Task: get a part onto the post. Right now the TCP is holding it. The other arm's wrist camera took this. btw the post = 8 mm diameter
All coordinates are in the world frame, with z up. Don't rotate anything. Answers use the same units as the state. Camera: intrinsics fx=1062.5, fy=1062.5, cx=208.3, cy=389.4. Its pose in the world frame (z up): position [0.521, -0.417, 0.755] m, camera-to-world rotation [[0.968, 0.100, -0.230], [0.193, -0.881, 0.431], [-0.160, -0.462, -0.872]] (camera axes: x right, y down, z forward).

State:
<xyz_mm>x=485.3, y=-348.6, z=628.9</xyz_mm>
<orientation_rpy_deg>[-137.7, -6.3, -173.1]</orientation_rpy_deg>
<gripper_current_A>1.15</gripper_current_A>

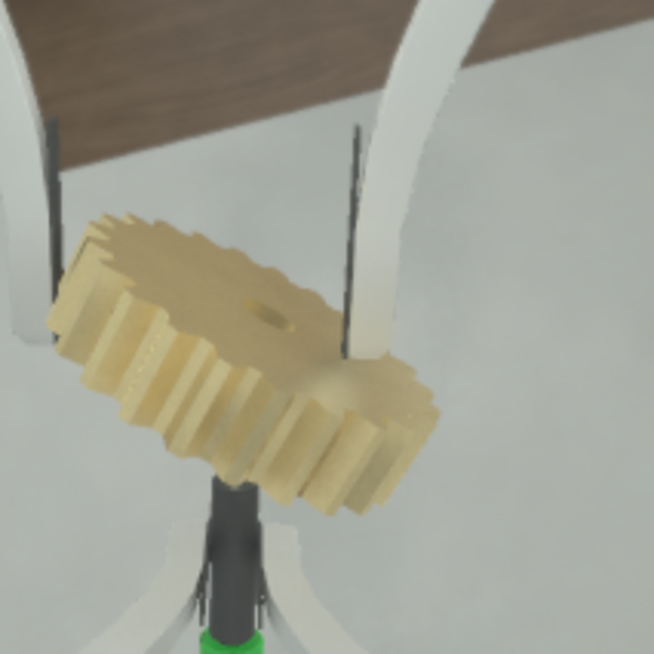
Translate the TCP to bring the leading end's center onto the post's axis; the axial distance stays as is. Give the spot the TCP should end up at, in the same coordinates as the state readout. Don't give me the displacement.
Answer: x=483.1, y=-334.4, z=615.8
